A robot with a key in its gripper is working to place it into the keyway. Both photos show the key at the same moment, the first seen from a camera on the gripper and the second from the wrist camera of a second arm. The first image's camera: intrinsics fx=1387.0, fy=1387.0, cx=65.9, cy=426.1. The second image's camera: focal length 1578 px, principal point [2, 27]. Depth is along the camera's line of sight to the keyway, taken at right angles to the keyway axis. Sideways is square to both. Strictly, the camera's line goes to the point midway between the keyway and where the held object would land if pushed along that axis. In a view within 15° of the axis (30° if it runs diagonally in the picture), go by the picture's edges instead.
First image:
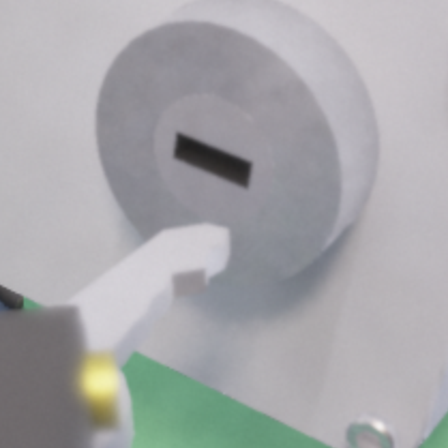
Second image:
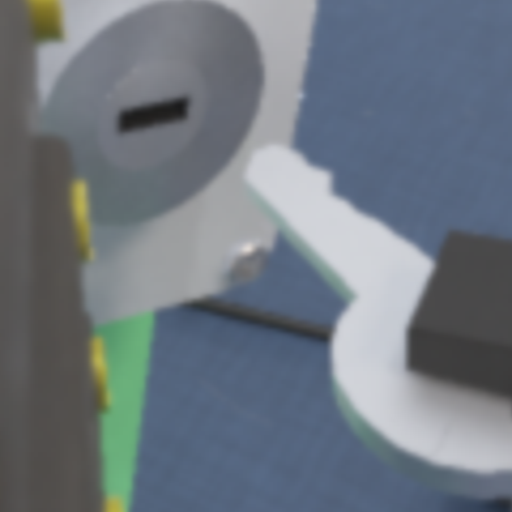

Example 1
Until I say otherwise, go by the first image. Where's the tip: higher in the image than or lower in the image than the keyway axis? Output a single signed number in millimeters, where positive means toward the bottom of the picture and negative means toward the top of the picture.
6.5
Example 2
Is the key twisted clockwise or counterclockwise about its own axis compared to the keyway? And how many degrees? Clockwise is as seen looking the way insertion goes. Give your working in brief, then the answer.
Across its tip, its midline runs from [217, 226] to [218, 249]
Matched to the keyway, that would run from [219, 227] to [216, 248]
So it's rolled about 13° counterclockwise
So: 13° counterclockwise
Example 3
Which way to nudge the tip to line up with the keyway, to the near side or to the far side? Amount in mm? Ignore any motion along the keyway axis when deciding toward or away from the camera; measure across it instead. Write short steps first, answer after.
The first image: tip at [217, 238], keyway at [212, 160]
The second image: tip at [265, 157], keyway at [153, 115]
Let g be the gap along the axis, d the offset away from the first image's camera, and s the offset downward in the first image
s ≈ 6.5 mm
In the first image it looks 4.2 mm out along the axis: 0.64 g + 0.77 d - 0.03 s = 4.2
In the second image it looks -5.4 mm across the axis (down is positive): 0.97 d - 0.22 s = -5.4
Solving: g = 11.8 mm, d = -4.1 mm
So: 4.1 mm to the far side
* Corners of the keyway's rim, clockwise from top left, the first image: [176, 130], [253, 162], [248, 189], [173, 158]
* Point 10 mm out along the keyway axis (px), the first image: [162, 199]
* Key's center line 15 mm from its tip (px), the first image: [130, 306]
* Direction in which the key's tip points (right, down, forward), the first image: [0.61, -0.51, 0.61]
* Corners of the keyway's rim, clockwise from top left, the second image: [118, 110], [189, 95], [186, 119], [115, 135]
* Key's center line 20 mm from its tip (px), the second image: [369, 261]
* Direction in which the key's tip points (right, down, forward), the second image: [-0.39, -0.46, 0.80]
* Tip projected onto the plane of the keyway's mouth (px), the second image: [209, 105]
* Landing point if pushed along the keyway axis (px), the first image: [274, 189]
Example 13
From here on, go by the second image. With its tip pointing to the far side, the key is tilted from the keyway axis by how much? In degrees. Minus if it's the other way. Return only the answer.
2
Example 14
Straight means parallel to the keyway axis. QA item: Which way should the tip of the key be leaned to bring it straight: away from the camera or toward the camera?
The tip should be leaned 2° toward the camera.
